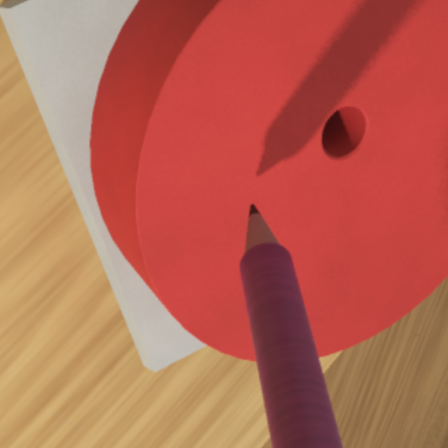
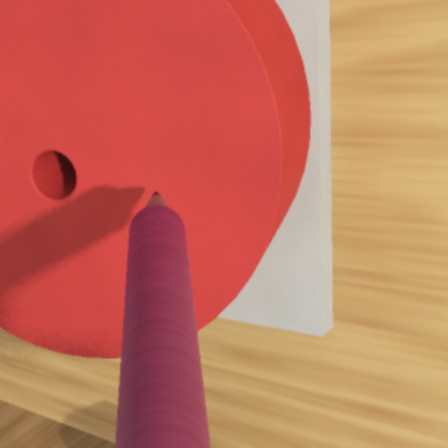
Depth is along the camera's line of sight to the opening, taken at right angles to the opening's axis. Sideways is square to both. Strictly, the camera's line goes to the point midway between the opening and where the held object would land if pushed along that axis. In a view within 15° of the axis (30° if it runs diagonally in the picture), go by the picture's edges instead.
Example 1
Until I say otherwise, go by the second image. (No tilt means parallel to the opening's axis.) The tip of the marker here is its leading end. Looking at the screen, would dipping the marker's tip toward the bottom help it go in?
Yes
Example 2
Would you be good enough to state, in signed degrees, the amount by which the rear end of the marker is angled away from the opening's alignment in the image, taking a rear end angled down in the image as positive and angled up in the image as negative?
+12°
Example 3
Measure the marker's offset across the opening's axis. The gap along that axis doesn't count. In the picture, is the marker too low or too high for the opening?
It's too low in the picture.
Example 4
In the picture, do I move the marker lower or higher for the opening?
Move it higher in the picture.
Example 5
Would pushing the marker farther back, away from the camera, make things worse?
No
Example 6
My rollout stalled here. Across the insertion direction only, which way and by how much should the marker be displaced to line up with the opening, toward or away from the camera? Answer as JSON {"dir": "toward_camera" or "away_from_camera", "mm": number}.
{"dir": "away_from_camera", "mm": 26}
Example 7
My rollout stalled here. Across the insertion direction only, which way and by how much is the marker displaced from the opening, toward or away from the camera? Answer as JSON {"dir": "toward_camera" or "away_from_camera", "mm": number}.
{"dir": "toward_camera", "mm": 26}
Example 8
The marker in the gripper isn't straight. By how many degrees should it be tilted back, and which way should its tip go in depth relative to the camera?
18°, tip toward the camera
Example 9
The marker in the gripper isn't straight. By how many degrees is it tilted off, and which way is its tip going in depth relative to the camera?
18°, tip away from the camera
